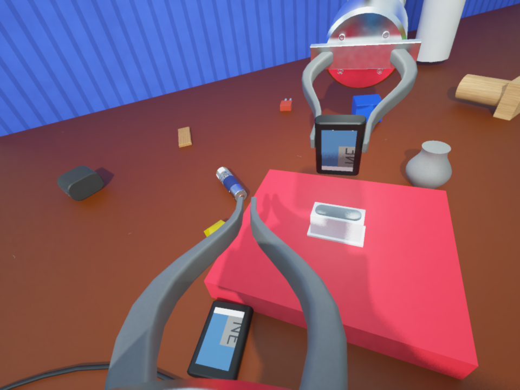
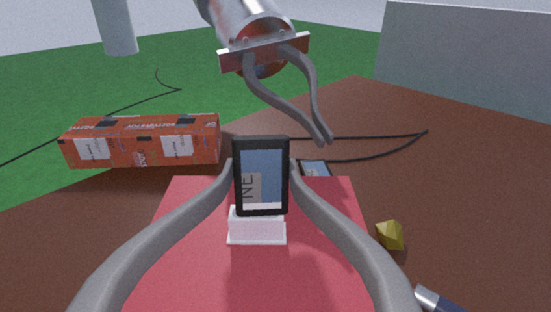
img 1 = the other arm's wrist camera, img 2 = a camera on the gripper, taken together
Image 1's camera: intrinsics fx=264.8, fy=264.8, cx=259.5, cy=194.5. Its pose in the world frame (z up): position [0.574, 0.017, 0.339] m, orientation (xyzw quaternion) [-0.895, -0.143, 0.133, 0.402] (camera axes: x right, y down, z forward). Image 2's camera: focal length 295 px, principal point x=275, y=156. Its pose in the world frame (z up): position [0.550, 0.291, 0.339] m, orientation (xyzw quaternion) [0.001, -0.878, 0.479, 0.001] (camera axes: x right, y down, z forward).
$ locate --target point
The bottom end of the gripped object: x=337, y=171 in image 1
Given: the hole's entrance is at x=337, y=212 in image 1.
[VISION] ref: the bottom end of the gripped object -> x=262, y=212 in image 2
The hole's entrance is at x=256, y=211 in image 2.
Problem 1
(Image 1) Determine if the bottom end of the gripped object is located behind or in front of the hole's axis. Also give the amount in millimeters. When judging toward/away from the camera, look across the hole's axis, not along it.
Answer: Behind, 21.2 mm
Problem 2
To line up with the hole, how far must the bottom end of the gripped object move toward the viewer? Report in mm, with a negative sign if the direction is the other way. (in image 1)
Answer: 21.2
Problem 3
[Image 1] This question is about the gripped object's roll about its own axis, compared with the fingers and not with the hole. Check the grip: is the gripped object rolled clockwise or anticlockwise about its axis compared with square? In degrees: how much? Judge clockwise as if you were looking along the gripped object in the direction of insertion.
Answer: Anticlockwise, 5°
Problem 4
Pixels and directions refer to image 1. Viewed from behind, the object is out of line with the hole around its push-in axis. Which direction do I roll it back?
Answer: Clockwise
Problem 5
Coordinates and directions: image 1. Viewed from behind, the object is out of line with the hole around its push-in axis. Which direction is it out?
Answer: Counterclockwise
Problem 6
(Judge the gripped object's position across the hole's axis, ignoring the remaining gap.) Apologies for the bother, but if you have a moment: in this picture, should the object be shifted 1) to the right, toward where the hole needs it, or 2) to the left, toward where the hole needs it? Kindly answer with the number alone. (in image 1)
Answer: 1
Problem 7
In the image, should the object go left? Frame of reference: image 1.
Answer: No
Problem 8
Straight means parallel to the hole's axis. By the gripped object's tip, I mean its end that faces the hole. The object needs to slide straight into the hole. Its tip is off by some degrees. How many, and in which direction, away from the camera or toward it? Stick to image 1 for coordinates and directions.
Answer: 10 degrees, away from the camera.
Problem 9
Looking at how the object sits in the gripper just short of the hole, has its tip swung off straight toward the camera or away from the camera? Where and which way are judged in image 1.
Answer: Its tip has swung 10° away from the camera.
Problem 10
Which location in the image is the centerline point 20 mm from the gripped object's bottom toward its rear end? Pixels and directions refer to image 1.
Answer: x=338, y=149
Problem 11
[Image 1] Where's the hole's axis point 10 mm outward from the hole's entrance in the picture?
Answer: x=338, y=201
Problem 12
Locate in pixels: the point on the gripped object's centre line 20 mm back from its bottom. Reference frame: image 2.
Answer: x=261, y=179
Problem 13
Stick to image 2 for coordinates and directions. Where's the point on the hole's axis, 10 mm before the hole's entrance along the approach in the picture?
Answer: x=255, y=200
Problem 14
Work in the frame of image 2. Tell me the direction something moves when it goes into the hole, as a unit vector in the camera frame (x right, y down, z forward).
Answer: [0.00, 0.84, 0.54]
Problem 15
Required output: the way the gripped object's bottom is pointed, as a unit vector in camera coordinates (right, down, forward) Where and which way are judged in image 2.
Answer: [0.00, 0.93, 0.38]
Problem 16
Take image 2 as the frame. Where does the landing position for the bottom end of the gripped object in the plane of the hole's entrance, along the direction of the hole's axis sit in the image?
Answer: x=262, y=237
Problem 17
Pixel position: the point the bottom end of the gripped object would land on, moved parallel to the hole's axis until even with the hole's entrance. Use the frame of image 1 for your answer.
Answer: x=335, y=192
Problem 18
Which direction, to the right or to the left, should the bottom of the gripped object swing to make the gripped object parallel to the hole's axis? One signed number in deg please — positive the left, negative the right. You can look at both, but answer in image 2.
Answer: -1
